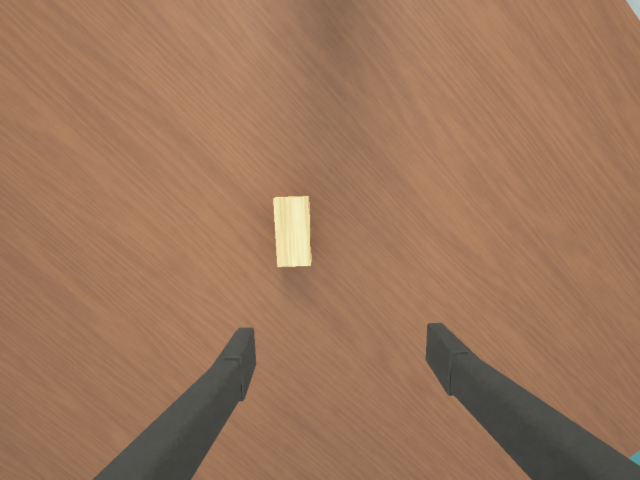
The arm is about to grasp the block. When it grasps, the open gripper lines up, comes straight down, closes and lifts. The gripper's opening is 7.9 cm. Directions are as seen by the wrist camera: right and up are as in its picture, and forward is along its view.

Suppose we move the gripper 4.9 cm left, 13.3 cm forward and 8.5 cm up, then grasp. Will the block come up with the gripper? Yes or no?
Yes

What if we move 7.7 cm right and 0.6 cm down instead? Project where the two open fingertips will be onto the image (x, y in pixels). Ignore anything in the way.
[421, 360] and [591, 355]

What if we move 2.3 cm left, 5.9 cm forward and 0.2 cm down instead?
[239, 316] and [358, 314]
